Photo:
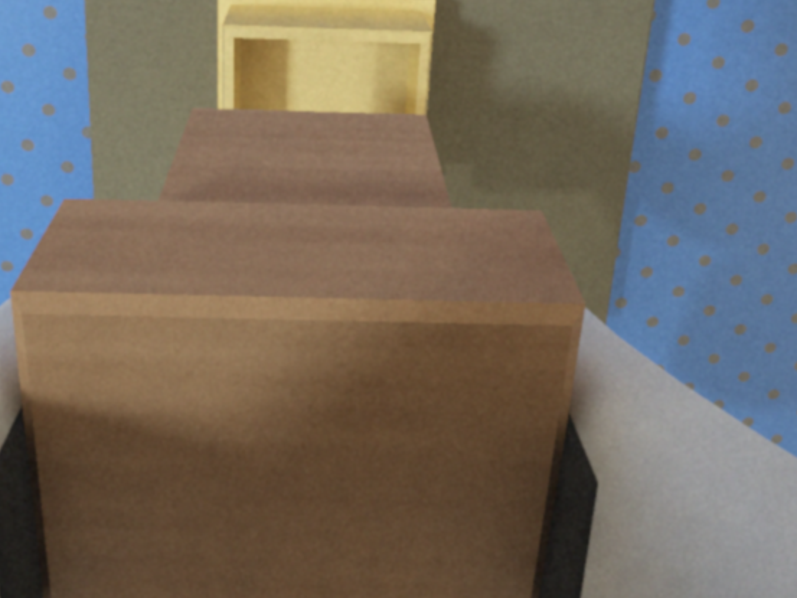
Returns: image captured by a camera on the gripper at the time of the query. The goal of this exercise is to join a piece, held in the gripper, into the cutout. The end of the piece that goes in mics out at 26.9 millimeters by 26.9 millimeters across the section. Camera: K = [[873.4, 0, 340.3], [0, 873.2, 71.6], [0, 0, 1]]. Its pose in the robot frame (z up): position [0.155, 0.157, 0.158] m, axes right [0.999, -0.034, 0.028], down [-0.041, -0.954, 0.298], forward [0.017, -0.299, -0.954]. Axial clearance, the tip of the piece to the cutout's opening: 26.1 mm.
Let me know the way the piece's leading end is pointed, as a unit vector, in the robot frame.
[0.01, 0.05, -1.00]
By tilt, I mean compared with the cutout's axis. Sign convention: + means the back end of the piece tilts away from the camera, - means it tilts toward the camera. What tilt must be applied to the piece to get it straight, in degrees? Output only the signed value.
-2.8
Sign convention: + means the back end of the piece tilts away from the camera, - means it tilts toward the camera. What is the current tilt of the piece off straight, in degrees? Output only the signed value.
+2.8
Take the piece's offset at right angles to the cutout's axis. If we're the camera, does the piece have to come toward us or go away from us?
toward us
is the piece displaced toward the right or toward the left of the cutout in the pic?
toward the left
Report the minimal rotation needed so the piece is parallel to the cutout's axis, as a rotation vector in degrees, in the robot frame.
[-3, 1, 0]
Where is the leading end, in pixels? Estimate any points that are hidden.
[306, 211]
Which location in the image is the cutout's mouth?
[324, 128]
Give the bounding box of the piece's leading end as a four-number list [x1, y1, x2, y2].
[198, 110, 420, 304]
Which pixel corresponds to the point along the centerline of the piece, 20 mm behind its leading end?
[303, 310]
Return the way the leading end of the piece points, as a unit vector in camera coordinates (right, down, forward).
[-0.02, -0.34, 0.94]
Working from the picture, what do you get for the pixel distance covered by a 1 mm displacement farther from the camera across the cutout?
6.3
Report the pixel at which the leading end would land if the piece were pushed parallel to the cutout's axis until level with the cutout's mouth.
[308, 133]
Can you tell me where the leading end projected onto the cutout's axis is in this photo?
[326, 205]
